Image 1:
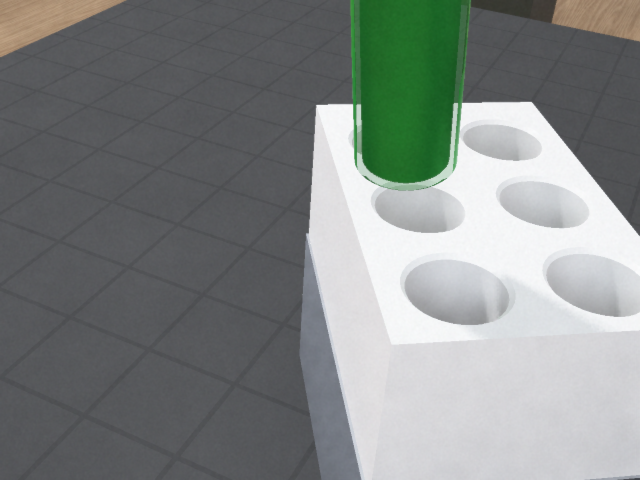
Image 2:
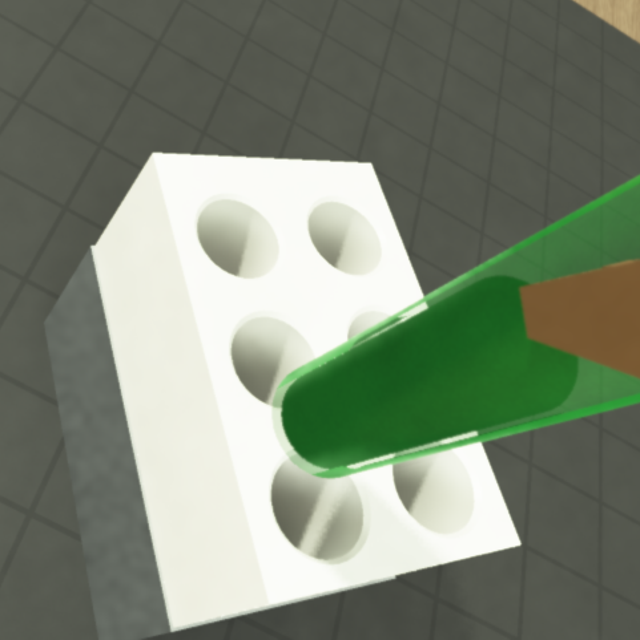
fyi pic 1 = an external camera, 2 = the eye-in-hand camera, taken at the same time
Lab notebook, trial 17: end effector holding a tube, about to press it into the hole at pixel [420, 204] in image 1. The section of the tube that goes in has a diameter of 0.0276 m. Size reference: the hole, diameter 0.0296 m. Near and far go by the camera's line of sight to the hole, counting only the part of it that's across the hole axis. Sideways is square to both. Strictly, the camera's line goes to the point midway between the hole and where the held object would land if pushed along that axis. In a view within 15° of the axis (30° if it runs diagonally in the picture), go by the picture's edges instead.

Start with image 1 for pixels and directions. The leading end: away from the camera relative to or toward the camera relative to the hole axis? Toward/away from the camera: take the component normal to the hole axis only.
Toward
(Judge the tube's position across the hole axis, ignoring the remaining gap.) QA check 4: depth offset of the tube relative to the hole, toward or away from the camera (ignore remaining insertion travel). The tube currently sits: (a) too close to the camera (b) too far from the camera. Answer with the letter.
a
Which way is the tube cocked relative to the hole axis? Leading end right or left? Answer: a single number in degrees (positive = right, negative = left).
5
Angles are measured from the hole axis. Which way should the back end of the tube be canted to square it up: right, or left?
It should be canted right.
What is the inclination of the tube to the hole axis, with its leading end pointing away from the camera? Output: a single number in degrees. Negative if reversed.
8
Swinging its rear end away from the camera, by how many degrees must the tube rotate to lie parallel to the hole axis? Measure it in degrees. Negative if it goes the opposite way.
8
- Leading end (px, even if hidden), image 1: (405, 161)
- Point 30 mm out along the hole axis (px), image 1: (433, 121)
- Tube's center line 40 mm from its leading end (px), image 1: (409, 25)
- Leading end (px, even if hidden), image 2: (322, 420)
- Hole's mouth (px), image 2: (277, 359)
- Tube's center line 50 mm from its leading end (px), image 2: (449, 369)
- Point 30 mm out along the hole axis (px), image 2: (333, 317)
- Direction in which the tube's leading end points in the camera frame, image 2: [-0.27, 0.35, 0.90]
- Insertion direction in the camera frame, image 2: [-0.36, 0.46, 0.81]
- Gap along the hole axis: 33 mm
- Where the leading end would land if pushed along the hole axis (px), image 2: (258, 457)
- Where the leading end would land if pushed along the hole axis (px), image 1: (392, 257)
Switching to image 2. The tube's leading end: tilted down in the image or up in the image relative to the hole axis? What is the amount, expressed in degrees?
Up, 3°
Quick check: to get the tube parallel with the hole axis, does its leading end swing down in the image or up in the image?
Down
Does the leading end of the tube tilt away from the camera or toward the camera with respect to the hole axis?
Away
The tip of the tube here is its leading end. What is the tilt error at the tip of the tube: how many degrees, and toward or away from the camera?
9° away from the camera
